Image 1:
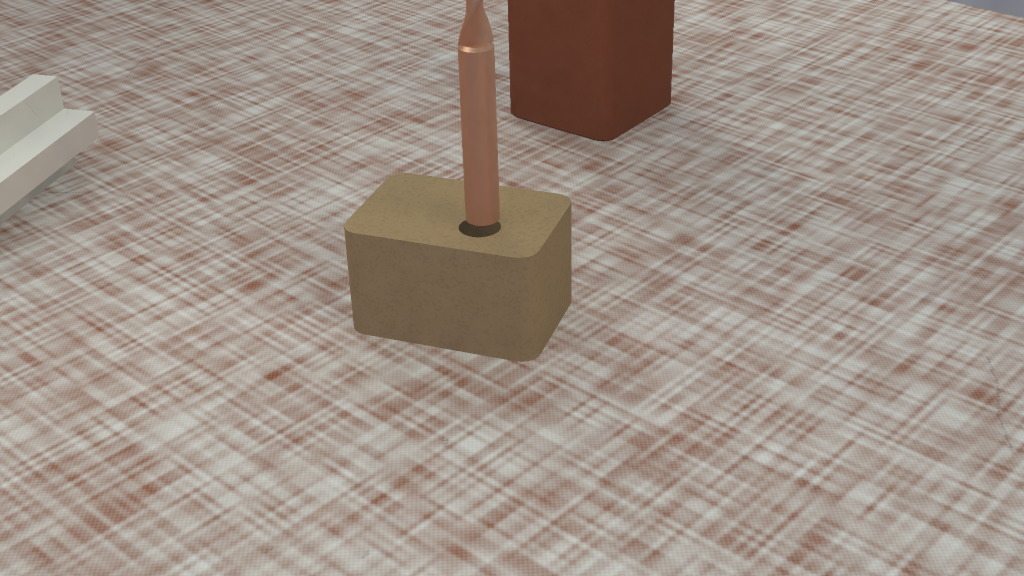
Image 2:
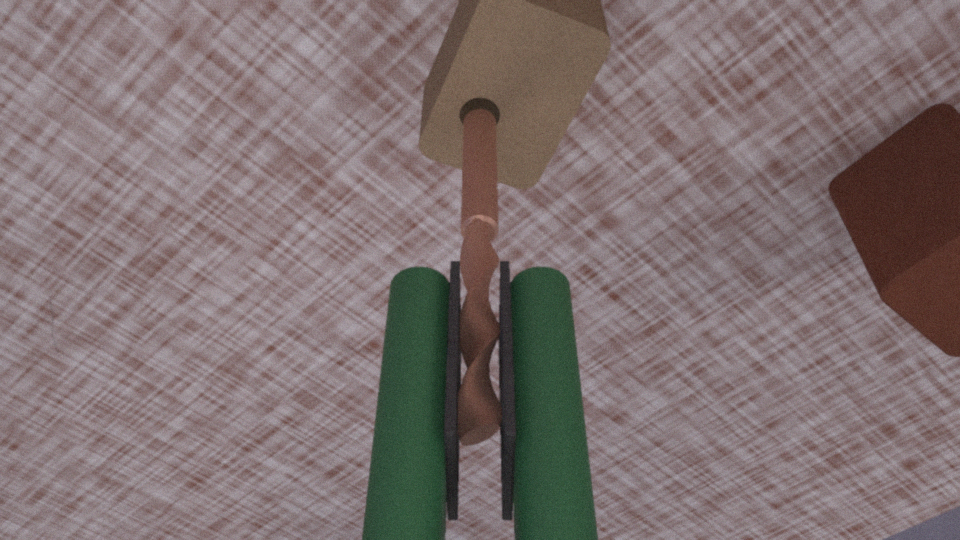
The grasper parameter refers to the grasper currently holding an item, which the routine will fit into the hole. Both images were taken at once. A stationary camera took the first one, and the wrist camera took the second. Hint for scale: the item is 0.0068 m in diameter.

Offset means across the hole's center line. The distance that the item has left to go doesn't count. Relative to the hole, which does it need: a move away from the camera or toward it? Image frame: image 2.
toward
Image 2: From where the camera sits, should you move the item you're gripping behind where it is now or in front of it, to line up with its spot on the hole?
In front
